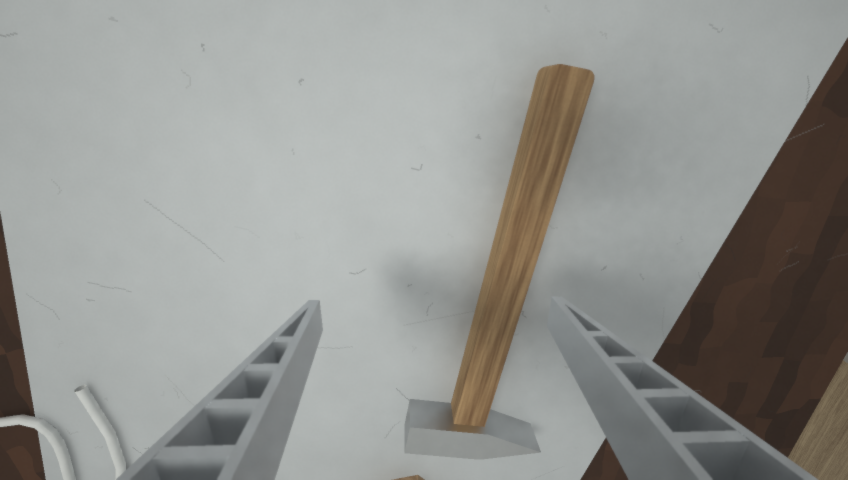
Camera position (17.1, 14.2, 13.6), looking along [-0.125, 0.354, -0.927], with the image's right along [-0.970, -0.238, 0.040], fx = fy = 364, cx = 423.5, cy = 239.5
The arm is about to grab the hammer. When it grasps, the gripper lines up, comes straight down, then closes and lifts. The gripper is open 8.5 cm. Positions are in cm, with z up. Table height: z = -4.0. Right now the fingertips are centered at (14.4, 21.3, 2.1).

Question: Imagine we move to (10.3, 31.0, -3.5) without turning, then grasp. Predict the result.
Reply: It's held firmly, and lifts cleanly.

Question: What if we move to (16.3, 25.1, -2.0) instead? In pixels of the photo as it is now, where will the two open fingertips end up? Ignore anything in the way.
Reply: (289, 322) and (457, 319)

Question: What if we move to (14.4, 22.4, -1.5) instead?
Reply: (335, 290) and (513, 288)

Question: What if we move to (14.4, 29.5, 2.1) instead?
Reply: (296, 466) and (484, 461)

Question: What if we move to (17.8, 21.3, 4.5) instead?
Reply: (183, 339) and (470, 334)

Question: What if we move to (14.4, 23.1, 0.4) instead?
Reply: (325, 324) and (520, 321)

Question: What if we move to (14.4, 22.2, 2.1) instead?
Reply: (316, 334) and (539, 330)
